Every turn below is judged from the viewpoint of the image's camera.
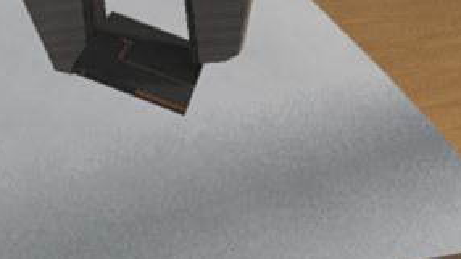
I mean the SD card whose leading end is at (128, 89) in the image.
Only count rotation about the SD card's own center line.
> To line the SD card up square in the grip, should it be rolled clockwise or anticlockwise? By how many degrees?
27 degrees anticlockwise
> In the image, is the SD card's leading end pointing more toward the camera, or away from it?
toward
